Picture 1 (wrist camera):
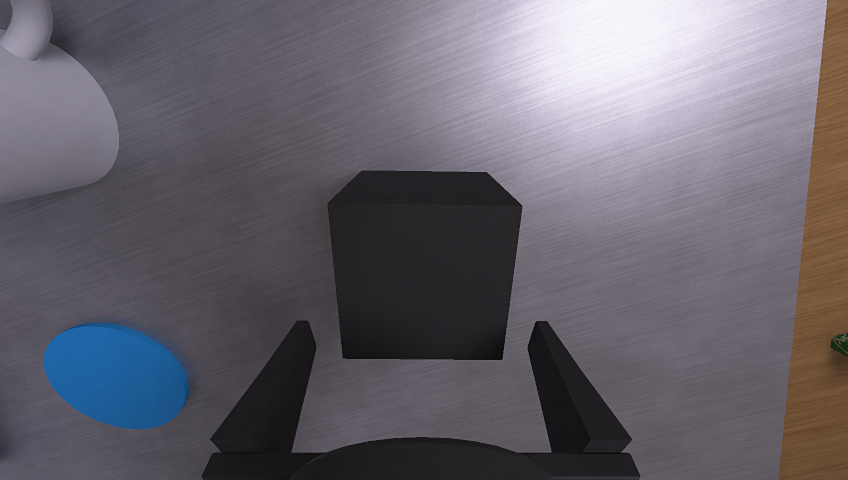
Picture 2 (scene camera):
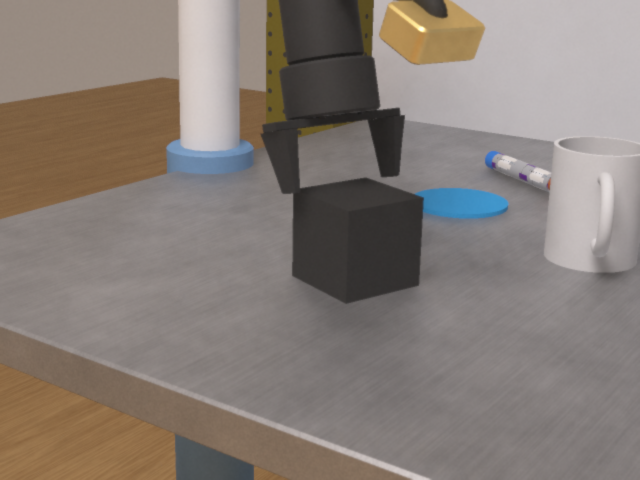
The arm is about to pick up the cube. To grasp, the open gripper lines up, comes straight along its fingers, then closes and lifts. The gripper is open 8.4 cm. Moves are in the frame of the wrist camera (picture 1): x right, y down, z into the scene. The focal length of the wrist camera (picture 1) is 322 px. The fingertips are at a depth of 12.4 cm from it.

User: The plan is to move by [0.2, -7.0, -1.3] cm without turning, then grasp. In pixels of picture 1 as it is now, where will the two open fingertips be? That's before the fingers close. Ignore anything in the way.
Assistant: [303, 139] and [549, 141]

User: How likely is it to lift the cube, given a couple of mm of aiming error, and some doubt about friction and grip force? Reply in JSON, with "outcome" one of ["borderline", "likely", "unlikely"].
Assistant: {"outcome": "unlikely"}

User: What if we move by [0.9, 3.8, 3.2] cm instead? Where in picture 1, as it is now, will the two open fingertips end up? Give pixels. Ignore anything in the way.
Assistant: [355, 393] and [528, 393]

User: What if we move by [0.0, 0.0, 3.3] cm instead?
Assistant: [336, 313] and [508, 314]
